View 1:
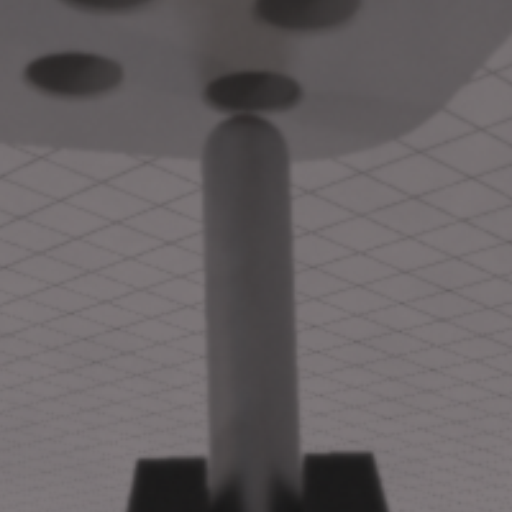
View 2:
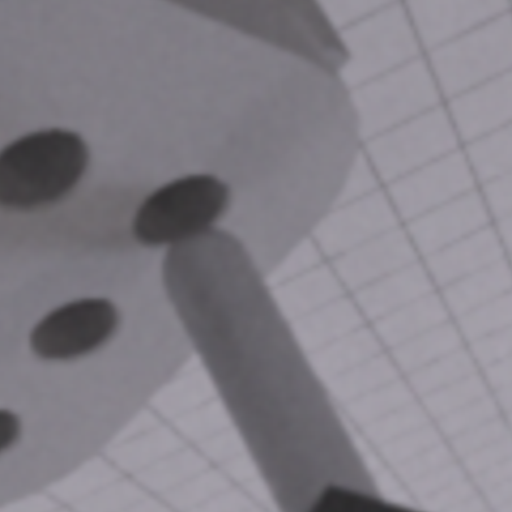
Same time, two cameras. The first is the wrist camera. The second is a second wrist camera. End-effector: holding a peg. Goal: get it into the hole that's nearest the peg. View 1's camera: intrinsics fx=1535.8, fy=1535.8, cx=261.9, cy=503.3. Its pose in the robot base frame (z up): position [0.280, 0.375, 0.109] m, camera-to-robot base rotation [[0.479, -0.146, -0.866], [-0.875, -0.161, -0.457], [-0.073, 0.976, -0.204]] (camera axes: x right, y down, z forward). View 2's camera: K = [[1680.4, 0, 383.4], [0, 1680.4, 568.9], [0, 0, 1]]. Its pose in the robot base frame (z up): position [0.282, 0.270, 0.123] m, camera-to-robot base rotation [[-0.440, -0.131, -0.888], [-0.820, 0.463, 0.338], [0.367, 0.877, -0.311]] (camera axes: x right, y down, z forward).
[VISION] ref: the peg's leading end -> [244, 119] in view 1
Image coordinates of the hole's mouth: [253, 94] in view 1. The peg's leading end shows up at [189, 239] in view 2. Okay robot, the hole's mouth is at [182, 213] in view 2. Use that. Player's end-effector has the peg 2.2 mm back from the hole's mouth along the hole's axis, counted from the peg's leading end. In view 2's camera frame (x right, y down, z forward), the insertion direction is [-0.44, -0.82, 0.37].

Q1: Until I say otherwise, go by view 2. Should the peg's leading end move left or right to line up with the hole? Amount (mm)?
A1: right, 0.5 mm
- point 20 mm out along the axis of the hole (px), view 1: [260, 309]
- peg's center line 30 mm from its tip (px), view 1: [254, 447]
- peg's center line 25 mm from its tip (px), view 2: [313, 471]
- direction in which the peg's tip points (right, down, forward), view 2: [-0.44, -0.82, 0.37]
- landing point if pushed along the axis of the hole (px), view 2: [179, 220]
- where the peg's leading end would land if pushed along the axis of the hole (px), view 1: [243, 95]
